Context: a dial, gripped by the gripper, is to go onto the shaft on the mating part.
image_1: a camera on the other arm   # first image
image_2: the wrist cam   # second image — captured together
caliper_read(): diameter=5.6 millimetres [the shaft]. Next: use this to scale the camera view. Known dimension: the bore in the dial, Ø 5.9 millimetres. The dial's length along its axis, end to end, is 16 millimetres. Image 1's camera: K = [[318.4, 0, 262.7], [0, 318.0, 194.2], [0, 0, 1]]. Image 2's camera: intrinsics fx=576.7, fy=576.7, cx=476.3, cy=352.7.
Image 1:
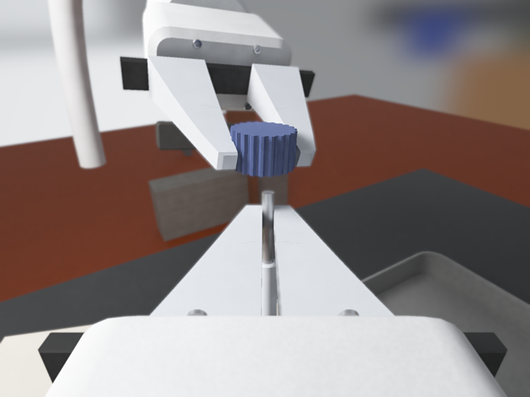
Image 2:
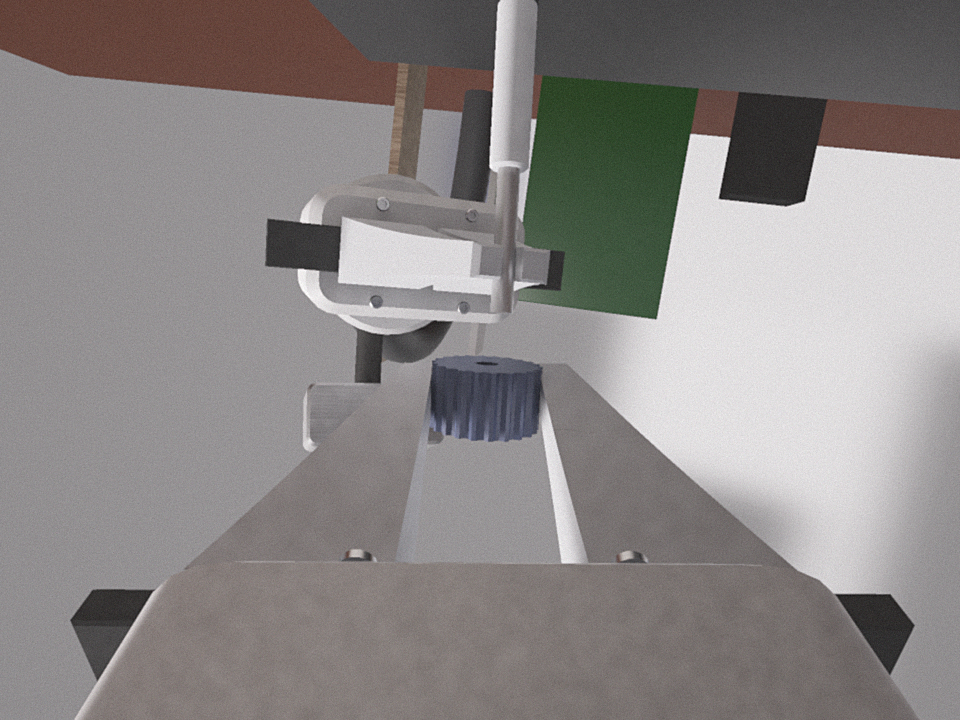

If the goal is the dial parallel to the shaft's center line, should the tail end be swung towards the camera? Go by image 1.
No
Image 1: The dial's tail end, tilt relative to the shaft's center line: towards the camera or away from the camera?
Towards
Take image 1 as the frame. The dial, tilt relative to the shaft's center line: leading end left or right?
Left
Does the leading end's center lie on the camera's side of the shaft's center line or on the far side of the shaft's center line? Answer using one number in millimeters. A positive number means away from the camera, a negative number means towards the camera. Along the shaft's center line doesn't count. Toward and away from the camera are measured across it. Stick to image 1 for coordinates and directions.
-2
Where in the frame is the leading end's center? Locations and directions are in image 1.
(262, 165)
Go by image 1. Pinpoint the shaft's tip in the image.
(268, 192)
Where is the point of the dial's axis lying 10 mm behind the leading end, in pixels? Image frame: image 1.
(263, 143)
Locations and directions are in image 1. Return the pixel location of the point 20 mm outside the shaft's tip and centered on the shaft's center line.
(268, 148)
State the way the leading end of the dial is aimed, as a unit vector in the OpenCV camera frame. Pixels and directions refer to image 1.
[-0.03, 0.91, 0.41]
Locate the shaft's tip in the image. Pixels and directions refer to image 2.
(501, 312)
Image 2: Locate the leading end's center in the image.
(487, 363)
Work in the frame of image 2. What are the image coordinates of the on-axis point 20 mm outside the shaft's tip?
(497, 392)
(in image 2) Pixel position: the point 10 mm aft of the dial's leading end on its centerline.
(485, 402)
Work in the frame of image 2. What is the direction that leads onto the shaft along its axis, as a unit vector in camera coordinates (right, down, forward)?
[0.05, -1.00, -0.03]
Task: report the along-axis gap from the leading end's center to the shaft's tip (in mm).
13
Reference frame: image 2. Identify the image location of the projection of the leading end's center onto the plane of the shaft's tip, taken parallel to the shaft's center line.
(489, 312)
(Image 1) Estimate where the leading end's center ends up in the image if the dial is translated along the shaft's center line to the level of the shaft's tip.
(262, 193)
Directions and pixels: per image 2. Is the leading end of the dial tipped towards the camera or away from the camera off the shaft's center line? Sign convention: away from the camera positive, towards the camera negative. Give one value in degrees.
-6.0
